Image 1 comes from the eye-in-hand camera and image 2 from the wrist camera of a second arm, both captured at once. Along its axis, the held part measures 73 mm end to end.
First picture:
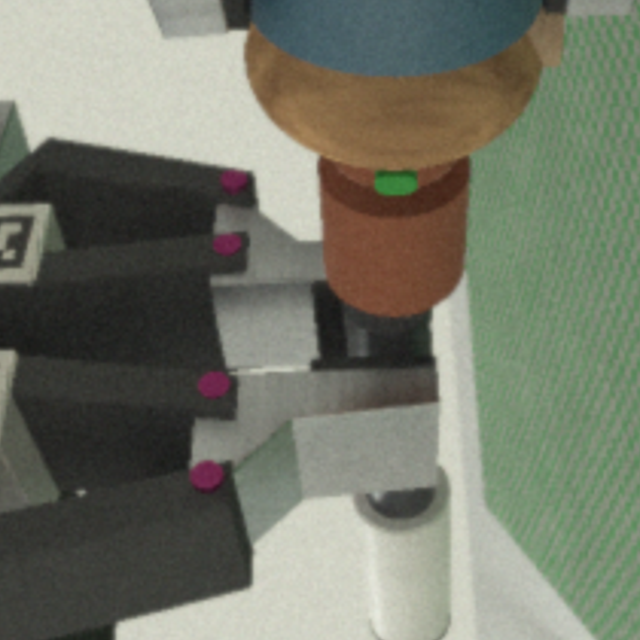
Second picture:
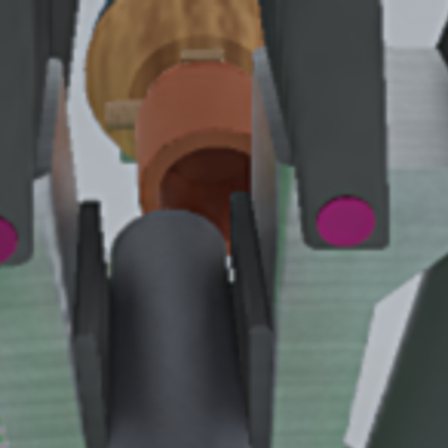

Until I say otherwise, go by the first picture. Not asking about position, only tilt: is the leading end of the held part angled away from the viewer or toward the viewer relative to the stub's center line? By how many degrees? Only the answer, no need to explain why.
0°
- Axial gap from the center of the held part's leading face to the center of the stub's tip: 14.7 mm
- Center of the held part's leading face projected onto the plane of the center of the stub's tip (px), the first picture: [398, 331]
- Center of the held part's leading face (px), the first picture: [394, 263]
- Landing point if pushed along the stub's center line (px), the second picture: [223, 266]
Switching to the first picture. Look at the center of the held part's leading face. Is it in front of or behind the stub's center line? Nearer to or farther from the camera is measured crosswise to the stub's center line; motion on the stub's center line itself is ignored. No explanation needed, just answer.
In front
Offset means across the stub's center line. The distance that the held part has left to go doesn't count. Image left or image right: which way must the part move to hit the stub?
Image left
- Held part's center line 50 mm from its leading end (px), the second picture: [193, 40]
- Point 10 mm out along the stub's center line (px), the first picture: [383, 253]
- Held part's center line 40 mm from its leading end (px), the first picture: [393, 19]
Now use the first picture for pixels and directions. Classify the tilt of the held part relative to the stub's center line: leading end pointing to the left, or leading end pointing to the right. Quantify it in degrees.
Left, 2°
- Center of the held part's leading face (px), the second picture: [215, 195]
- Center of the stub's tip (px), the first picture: [386, 299]
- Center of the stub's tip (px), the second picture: [168, 257]
